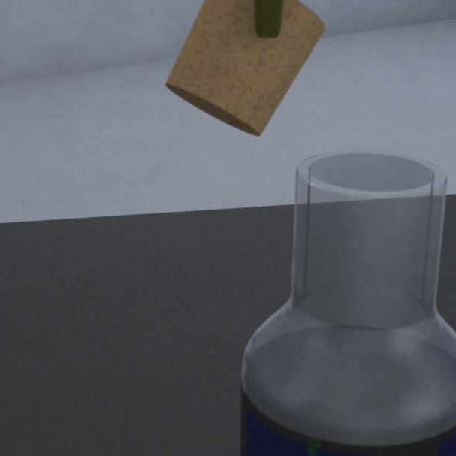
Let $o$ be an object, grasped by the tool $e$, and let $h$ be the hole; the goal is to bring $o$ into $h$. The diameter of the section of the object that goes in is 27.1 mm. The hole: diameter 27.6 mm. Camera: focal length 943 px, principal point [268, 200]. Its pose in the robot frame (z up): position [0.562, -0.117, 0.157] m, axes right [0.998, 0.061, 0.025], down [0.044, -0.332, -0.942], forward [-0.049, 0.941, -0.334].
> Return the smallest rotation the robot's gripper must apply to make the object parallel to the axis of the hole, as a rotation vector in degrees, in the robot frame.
[22, -26, 0]
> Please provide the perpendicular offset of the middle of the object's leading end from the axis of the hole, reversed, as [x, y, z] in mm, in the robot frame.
[37.0, -16.2, 0.0]
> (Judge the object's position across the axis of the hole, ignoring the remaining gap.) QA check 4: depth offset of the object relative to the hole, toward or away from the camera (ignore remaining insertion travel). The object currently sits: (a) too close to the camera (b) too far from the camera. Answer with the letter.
b
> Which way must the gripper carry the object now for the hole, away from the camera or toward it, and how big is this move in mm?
Toward the camera, 17 mm.
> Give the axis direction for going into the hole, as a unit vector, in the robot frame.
[0.00, 0.00, -1.00]
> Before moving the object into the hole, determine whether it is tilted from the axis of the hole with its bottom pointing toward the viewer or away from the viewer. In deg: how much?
toward, 23°
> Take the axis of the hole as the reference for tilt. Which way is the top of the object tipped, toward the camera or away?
away
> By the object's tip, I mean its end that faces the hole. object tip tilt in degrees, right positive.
-26
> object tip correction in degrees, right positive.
26
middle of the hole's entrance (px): [371, 171]
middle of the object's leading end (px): [212, 110]
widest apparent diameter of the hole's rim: 126 px
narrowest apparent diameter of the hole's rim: 38 px
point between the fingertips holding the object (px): [260, 24]
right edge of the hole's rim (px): [433, 173]
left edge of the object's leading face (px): [165, 85]
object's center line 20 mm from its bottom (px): [252, 36]
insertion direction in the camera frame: [-0.03, 0.94, 0.33]
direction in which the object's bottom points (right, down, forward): [-0.47, 0.88, -0.05]
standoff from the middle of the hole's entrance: 8 mm
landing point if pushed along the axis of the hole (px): [212, 143]
